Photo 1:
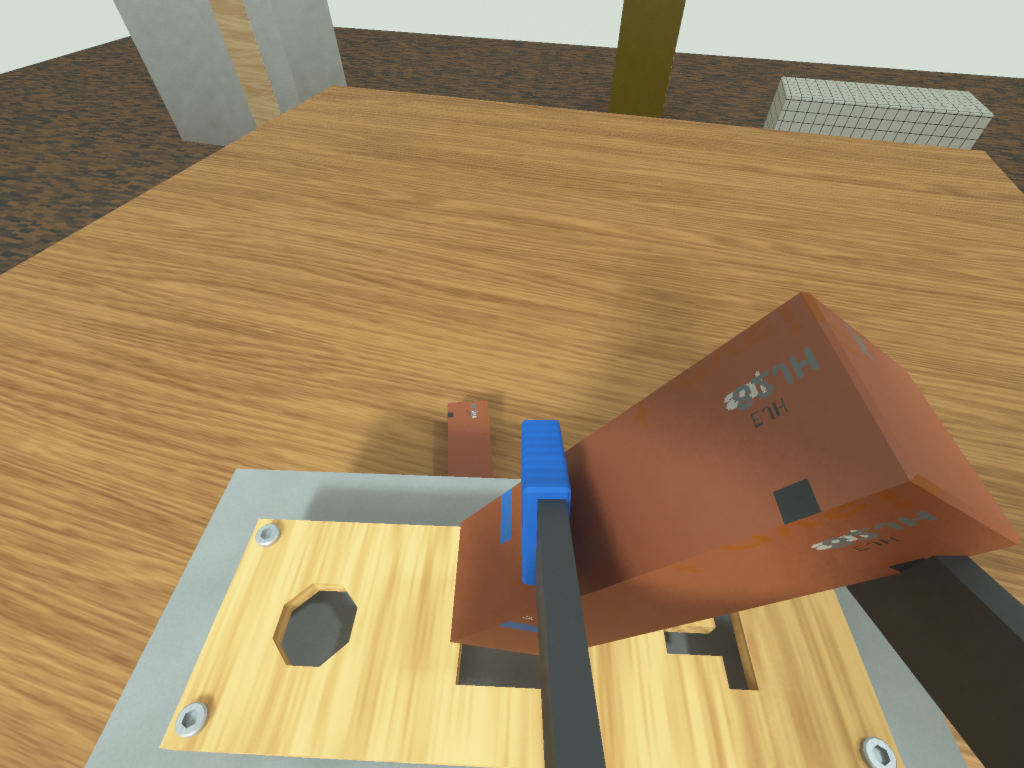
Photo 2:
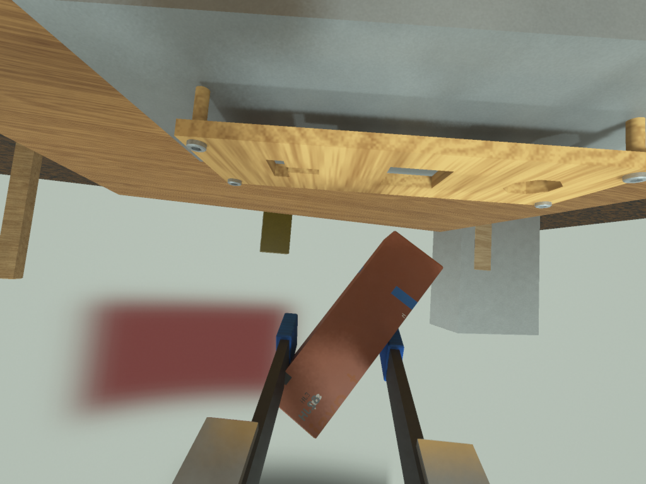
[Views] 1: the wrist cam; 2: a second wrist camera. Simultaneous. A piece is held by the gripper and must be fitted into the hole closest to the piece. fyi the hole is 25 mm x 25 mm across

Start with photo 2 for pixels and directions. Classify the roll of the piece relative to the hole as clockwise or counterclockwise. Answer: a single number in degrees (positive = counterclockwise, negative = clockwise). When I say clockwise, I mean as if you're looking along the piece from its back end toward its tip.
2
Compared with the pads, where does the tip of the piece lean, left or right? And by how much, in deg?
Right, 34 degrees
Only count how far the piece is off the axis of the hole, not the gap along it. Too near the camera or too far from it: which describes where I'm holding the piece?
Too far from it.
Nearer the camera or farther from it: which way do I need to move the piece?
Nearer the camera.
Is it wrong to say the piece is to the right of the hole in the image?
No
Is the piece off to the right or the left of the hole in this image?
The right
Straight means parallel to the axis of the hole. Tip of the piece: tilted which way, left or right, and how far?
32° to the right
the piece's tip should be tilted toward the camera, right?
yes
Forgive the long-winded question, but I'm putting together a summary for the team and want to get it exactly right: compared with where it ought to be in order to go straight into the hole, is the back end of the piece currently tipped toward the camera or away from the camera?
Toward
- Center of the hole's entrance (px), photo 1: (508, 631)
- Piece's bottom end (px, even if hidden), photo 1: (502, 588)
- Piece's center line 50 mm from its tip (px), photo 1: (688, 506)
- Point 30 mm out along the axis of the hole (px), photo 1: (507, 593)
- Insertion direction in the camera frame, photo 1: [0.00, 0.67, 0.74]
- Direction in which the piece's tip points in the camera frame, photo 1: [-0.56, 0.52, 0.65]
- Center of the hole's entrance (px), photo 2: (412, 178)
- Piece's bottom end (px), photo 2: (411, 251)
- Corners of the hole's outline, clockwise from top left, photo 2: (390, 167), (454, 171), (431, 188), (378, 184)
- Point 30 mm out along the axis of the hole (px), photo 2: (409, 247)
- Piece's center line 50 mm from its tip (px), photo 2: (338, 346)
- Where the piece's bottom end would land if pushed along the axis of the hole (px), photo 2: (414, 179)
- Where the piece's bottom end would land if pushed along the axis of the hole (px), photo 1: (504, 629)
